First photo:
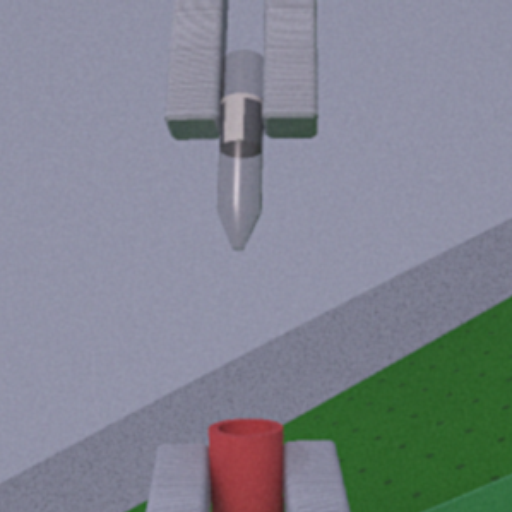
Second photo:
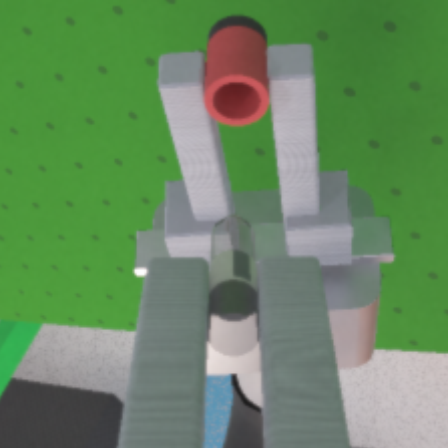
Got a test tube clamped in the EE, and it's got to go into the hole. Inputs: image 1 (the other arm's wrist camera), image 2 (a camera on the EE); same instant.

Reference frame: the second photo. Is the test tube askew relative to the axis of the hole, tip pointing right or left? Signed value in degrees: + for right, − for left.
-1
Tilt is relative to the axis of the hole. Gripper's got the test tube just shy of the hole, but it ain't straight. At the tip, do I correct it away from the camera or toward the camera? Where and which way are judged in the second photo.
Toward
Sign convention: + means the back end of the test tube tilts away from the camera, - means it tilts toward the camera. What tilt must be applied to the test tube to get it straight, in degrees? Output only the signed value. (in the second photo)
+19
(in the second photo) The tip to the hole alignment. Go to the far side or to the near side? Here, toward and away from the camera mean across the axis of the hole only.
Near side
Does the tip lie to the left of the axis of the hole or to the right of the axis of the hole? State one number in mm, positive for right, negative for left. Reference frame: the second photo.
-0.4
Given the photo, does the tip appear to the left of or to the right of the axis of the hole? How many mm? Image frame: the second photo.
Left, 0.4 mm
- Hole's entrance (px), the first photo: (245, 427)
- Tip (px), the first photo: (238, 249)
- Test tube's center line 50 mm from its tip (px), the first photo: (243, 65)
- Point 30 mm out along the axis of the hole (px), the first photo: (242, 305)
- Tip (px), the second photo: (232, 218)
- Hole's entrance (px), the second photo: (236, 101)
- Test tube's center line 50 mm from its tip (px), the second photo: (233, 330)
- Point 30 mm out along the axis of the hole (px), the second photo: (235, 173)
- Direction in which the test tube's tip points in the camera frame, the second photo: [0.02, -0.46, 0.89]
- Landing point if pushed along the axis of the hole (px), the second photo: (234, 107)
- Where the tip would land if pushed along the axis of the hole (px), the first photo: (242, 430)
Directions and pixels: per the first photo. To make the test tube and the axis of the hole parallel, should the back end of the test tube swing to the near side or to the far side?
Near side
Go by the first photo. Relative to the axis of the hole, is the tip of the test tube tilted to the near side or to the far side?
Near side
